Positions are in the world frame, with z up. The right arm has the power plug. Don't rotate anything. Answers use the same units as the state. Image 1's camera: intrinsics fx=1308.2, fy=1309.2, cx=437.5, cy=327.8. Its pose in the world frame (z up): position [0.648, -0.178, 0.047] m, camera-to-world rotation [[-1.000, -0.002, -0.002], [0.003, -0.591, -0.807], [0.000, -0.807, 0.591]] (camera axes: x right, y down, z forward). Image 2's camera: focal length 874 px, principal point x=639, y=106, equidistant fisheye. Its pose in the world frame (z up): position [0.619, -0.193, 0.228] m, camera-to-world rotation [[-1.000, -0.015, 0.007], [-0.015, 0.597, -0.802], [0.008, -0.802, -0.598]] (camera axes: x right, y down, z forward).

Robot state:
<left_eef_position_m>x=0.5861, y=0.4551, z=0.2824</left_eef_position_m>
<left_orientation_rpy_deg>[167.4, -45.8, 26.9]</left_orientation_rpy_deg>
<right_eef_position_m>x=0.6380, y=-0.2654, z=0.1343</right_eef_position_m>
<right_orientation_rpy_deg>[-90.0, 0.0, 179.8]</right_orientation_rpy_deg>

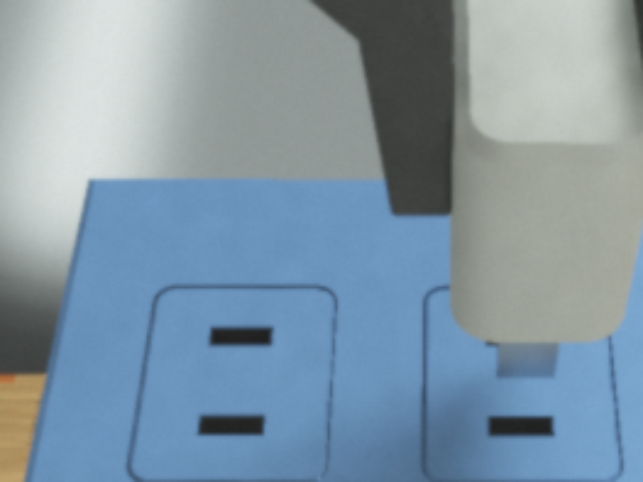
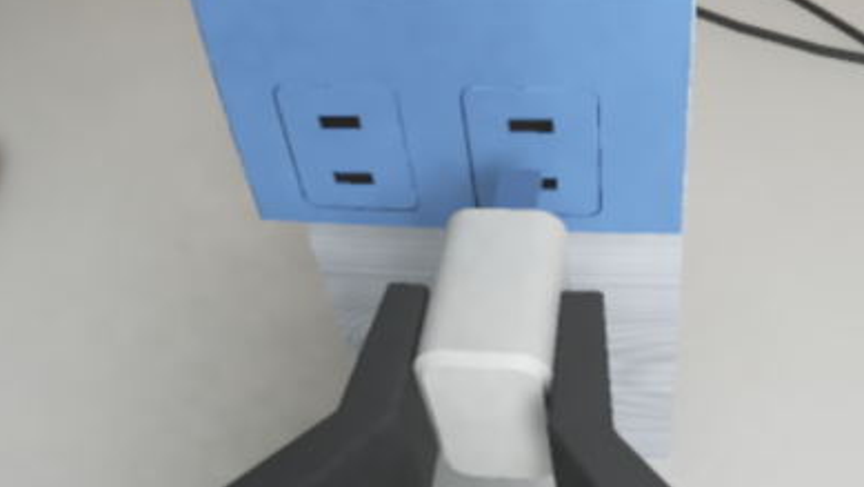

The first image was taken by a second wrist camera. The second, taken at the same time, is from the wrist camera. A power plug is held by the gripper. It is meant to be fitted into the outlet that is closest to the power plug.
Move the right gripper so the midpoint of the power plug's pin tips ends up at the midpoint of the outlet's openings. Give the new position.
x=0.6378, y=-0.2765, z=0.1346
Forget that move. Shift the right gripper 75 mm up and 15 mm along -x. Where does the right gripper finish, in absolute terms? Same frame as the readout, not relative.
x=0.6230, y=-0.2654, z=0.2093
